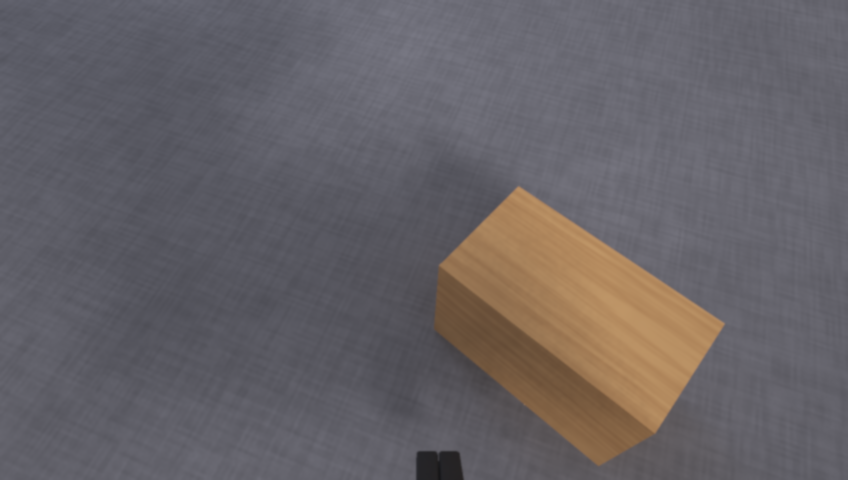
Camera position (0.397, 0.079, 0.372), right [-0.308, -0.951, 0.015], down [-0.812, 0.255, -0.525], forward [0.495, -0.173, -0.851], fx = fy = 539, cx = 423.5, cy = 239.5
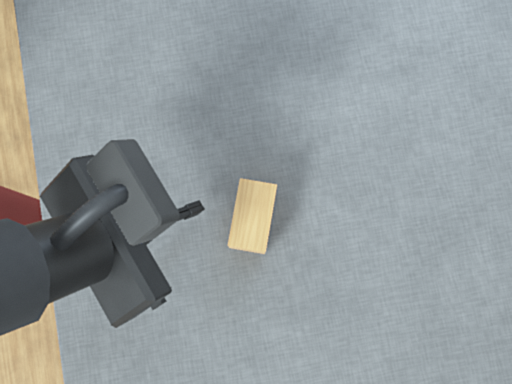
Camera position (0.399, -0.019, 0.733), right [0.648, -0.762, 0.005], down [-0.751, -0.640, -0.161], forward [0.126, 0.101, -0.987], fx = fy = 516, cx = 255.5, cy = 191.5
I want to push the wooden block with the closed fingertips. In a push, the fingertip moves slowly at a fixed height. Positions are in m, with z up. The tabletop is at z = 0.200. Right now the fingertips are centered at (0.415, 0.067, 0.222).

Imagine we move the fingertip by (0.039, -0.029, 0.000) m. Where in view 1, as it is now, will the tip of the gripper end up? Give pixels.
(487, 311)

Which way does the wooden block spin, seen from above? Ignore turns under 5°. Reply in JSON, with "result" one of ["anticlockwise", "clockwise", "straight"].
{"result": "clockwise"}
